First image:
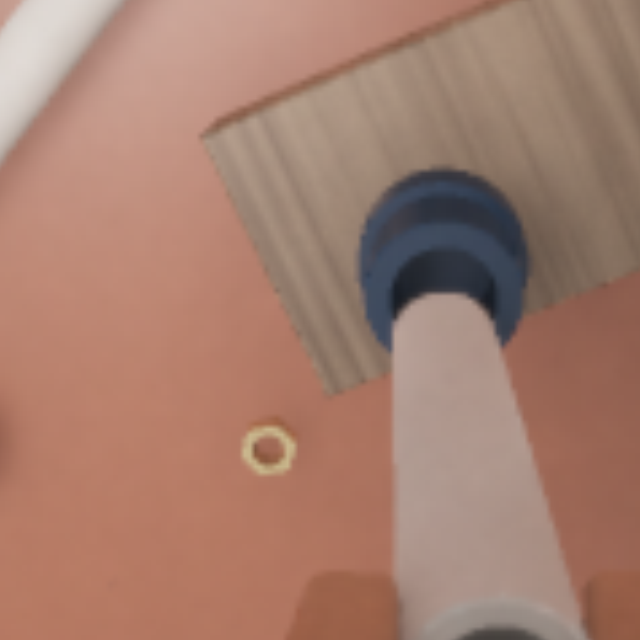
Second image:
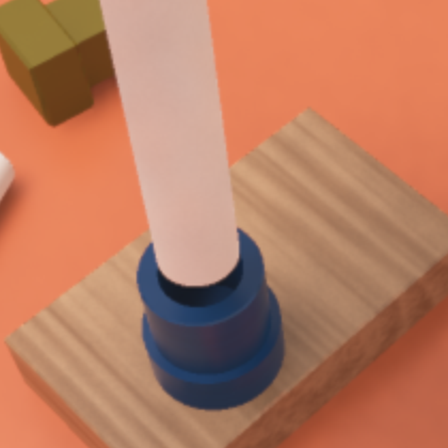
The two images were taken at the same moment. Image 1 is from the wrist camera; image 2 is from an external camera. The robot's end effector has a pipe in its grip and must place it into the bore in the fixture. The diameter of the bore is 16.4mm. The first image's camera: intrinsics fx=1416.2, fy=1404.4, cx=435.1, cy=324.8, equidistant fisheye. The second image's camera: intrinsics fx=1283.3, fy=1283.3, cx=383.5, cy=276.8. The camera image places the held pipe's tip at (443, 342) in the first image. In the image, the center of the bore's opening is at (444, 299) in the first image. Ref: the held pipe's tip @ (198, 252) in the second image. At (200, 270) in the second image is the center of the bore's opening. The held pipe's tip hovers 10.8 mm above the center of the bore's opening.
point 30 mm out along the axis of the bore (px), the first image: (446, 364)
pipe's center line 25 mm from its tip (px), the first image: (451, 392)
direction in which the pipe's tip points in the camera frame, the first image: [-0.03, -0.24, 0.97]
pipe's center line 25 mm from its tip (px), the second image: (181, 161)
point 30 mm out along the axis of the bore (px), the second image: (179, 175)
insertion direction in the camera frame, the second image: [0.00, 0.54, 0.84]
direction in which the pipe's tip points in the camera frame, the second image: [-0.01, 0.59, 0.80]
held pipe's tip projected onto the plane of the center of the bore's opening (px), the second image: (204, 284)
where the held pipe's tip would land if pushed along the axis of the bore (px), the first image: (443, 320)
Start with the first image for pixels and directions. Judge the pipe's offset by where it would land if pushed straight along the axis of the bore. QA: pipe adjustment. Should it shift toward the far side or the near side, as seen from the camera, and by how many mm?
Near side, 3.3 mm
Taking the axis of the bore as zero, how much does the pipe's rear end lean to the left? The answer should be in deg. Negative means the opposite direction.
-2
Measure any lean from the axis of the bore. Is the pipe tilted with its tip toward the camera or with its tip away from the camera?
It's tilted 3° with its tip away from the camera.
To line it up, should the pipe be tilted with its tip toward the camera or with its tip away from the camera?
Tilt it 3° with its tip toward the camera.
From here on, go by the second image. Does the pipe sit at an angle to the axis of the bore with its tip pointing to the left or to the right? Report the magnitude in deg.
1° left
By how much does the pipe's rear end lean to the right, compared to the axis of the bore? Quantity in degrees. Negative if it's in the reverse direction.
1
